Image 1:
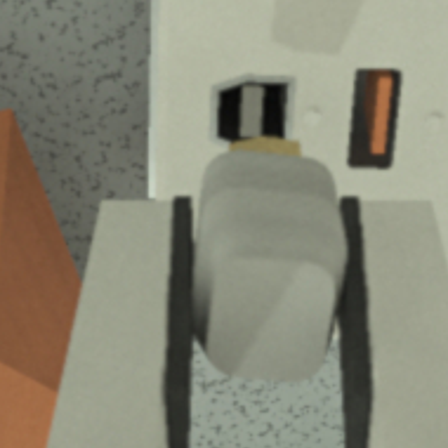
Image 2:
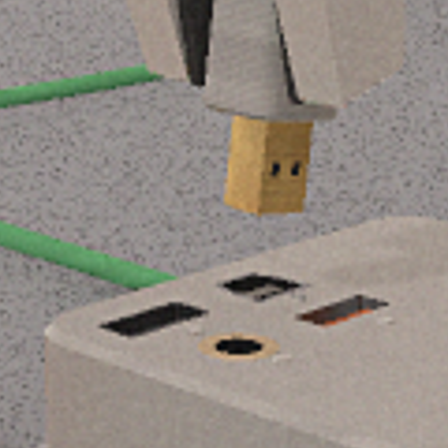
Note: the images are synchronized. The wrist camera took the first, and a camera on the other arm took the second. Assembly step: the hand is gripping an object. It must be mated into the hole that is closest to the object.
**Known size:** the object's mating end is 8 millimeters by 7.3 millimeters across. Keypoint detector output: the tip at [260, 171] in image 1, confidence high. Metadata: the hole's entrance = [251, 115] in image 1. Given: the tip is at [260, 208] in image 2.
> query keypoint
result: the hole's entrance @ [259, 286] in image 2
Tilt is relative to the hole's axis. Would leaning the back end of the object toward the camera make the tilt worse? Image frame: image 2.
No
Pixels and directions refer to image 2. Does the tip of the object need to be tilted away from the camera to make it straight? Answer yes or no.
yes
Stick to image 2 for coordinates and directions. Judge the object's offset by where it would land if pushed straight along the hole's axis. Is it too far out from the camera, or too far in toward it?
Too far in toward the camera, 1.3 mm.
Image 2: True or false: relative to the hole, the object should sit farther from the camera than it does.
True
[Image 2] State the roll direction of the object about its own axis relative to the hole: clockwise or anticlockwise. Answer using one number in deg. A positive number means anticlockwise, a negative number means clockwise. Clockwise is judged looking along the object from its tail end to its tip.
-4.3
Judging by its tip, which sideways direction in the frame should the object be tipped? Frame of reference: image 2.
Right
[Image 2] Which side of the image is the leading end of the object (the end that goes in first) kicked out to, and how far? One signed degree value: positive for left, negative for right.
4.8°
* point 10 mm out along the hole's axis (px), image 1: [253, 159]
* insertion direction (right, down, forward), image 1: [-0.01, -0.49, 0.87]
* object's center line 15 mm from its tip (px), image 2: [272, 89]
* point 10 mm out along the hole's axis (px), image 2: [260, 210]
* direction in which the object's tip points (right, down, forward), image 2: [-0.11, 0.98, 0.16]
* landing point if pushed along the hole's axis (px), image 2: [258, 289]
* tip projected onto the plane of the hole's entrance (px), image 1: [258, 123]
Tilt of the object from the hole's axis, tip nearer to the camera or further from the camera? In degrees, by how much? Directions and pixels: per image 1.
further, 7.1 degrees
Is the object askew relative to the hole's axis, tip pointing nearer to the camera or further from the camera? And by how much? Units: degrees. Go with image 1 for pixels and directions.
further, 7.1 degrees
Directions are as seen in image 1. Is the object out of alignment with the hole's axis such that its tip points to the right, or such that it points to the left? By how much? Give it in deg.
left, 0.6 degrees
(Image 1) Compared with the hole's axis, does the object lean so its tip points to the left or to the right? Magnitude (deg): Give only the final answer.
left, 0.6 degrees
